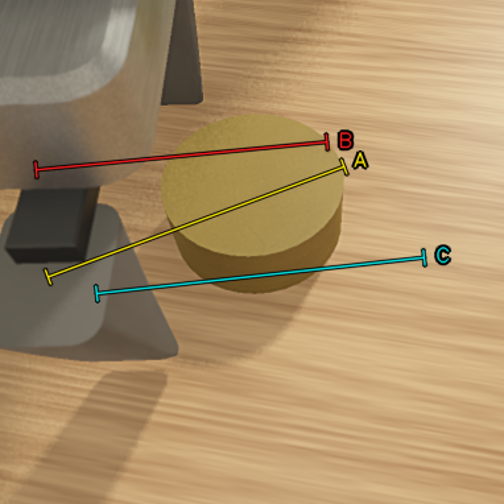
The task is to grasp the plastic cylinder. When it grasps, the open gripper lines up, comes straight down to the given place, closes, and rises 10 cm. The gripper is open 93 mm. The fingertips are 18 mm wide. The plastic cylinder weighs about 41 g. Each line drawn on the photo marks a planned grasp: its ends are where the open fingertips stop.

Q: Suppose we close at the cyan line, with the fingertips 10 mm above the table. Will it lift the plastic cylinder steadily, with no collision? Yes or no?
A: No
